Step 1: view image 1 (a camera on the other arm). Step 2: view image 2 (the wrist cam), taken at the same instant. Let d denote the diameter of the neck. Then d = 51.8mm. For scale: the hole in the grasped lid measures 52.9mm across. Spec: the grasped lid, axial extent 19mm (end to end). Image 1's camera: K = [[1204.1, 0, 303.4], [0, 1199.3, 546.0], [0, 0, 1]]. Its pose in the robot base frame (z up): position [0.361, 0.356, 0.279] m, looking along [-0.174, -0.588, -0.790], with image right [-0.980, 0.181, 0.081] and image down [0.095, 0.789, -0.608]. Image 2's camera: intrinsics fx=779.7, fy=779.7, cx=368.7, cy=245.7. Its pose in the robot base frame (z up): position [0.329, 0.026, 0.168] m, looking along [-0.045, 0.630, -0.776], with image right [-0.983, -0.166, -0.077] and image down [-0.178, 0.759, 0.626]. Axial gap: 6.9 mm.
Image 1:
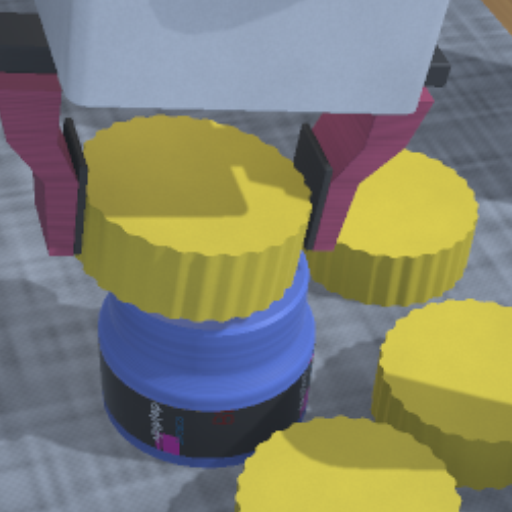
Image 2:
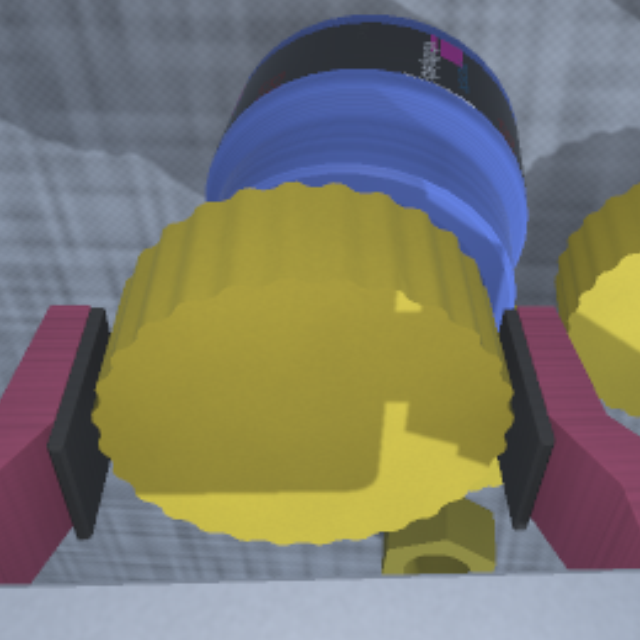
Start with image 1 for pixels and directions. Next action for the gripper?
Tilt the grasped lid's back end 7° left and 2° toward the camera, pivoting on its leading end. Shift the grasped lid 6.1 mm right and 2.4 mm away from the camera. Then guide it straight on.
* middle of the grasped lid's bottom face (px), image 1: (185, 247)
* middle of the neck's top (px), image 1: (209, 264)
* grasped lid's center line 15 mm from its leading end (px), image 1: (193, 197)
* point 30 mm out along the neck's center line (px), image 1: (211, 164)
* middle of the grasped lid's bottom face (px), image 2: (308, 332)
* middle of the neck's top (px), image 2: (353, 302)
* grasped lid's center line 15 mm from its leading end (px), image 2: (307, 408)
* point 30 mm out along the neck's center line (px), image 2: (332, 457)
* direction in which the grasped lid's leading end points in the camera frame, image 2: [-0.06, -0.63, 0.78]
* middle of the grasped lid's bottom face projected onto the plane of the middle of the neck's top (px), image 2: (314, 302)
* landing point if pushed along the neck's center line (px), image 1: (185, 269)
